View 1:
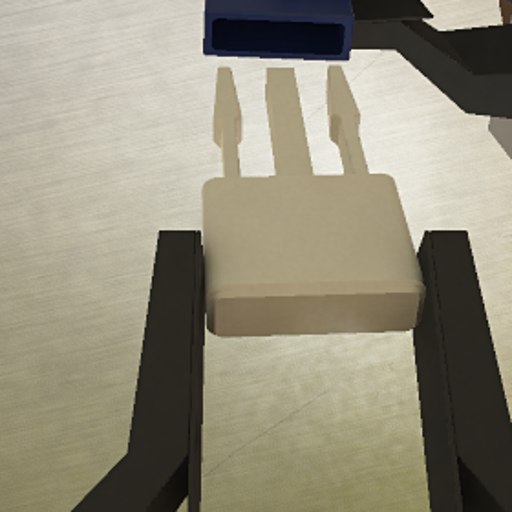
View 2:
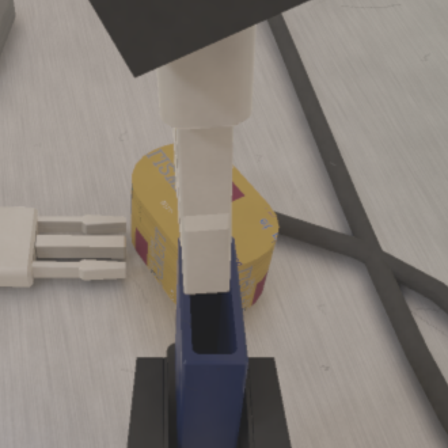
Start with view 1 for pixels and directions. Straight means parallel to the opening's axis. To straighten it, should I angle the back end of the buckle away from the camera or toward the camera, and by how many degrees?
Toward the camera, 4 degrees

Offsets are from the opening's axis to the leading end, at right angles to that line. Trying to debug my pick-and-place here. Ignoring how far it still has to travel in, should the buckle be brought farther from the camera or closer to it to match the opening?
Closer

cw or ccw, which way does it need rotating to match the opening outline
cw

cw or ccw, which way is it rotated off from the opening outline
ccw

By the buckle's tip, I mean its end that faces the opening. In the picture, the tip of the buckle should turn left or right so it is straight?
right
